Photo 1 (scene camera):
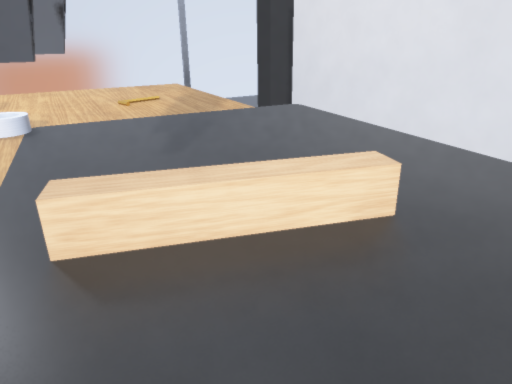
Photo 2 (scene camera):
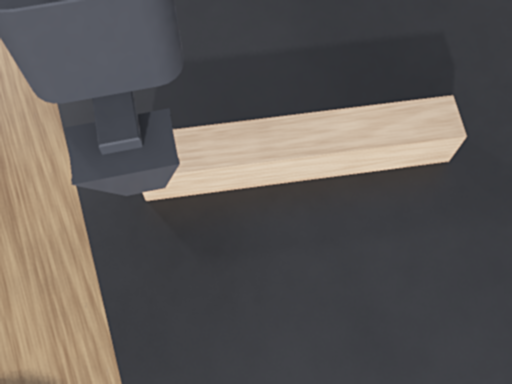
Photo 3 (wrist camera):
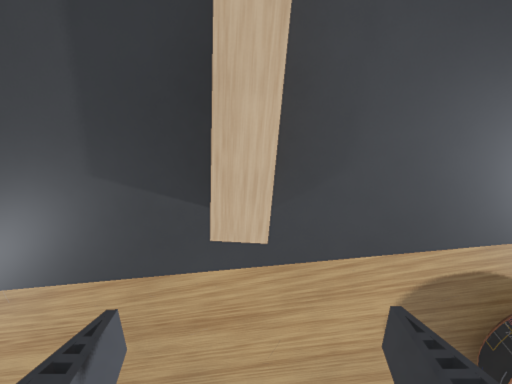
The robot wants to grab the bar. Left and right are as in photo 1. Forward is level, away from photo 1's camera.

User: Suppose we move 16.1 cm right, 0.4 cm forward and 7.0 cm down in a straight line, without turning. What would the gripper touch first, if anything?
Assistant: The bar
